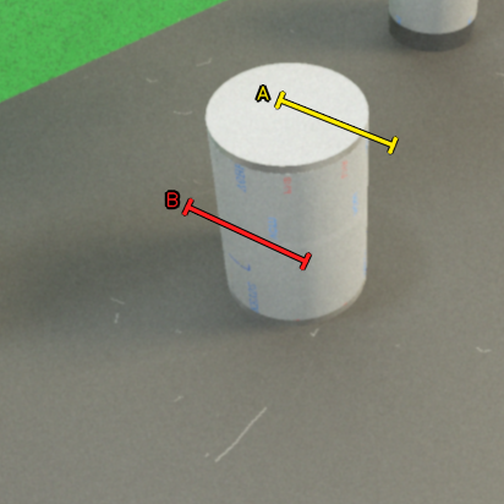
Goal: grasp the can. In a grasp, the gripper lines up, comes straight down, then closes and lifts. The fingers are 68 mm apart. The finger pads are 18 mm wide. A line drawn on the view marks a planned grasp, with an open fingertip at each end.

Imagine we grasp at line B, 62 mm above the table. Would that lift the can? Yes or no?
No
